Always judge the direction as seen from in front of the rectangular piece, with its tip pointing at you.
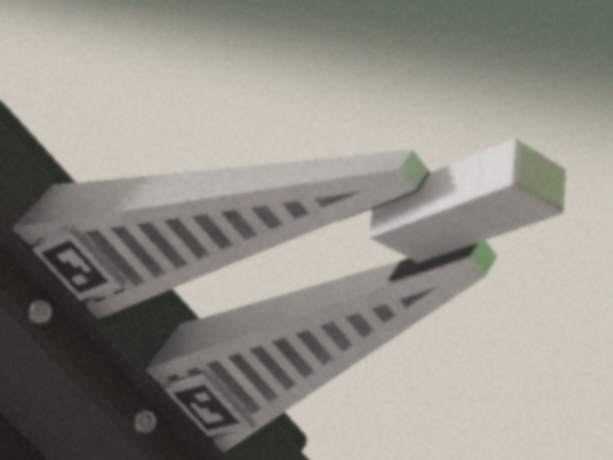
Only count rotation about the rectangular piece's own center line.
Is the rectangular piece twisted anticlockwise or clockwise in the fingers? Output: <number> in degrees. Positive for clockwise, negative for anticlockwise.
-26
